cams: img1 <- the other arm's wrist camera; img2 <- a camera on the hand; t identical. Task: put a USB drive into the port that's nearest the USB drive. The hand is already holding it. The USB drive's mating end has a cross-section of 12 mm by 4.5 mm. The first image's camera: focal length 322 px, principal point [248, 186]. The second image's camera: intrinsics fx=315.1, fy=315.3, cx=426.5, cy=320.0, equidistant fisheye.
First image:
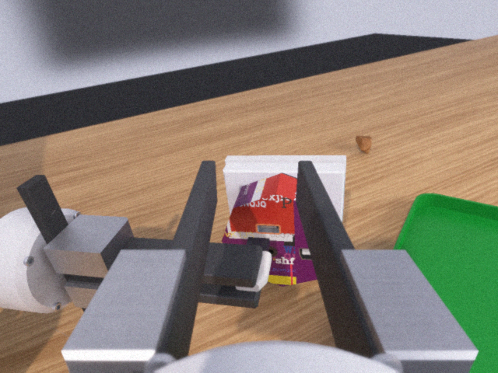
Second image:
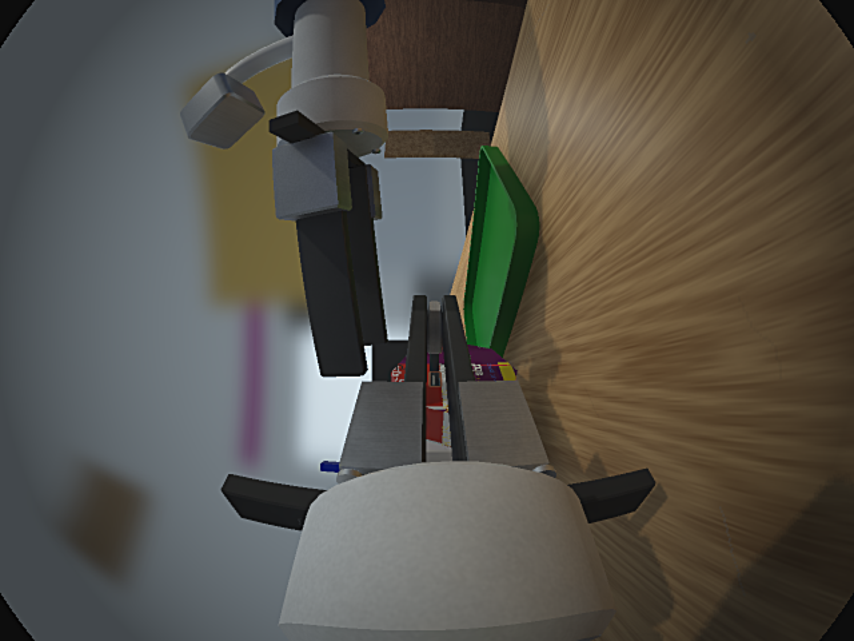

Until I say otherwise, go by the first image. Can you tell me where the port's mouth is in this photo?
[268, 229]
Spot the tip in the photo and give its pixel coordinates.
[259, 240]
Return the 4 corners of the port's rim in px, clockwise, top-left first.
[257, 225], [278, 226], [279, 233], [257, 232]
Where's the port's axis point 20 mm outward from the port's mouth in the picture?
[262, 252]
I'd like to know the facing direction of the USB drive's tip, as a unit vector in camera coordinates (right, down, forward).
[0.20, -0.52, 0.83]
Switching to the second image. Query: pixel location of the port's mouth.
[435, 379]
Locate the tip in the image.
[434, 365]
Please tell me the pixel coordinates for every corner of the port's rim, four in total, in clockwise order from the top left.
[430, 372], [439, 372], [440, 386], [430, 386]
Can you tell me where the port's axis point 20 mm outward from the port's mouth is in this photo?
[435, 347]
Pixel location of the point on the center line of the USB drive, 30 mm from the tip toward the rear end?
[434, 312]
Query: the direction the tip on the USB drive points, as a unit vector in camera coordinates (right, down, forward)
[0.00, 0.90, 0.43]
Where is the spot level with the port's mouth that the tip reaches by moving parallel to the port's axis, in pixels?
[433, 382]
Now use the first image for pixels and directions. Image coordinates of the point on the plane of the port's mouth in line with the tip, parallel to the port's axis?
[262, 227]
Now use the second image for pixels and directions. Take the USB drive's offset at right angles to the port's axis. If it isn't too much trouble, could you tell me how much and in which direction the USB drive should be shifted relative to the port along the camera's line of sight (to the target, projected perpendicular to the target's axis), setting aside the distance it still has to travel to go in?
3.4 mm away from the camera
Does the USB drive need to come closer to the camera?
No.
